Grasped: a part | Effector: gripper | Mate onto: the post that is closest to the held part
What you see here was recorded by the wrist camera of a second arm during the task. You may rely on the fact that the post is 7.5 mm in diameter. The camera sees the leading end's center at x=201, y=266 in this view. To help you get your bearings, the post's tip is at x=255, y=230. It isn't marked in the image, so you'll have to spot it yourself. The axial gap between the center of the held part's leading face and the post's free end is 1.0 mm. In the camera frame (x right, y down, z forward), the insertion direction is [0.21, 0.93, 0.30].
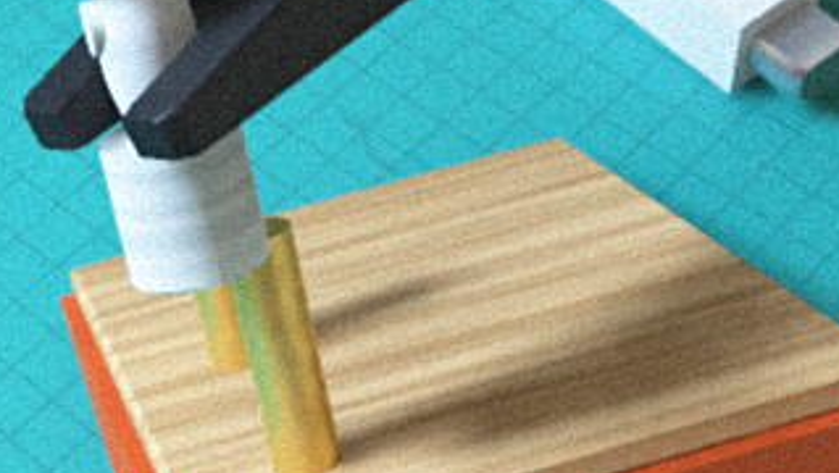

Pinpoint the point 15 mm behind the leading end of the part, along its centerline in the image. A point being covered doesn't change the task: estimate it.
x=167, y=124
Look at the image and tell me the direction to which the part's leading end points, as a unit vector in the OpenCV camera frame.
[0.21, 0.93, 0.31]
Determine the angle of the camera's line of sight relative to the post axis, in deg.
72
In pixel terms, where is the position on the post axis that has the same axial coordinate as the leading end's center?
x=253, y=221
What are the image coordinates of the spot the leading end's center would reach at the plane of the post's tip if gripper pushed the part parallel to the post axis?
x=203, y=276
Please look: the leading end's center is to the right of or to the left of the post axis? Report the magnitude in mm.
6.1 mm left
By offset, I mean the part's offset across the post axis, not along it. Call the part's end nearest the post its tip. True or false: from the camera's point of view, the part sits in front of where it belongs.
True
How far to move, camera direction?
10.5 mm away from the camera.
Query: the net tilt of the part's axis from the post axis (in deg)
1
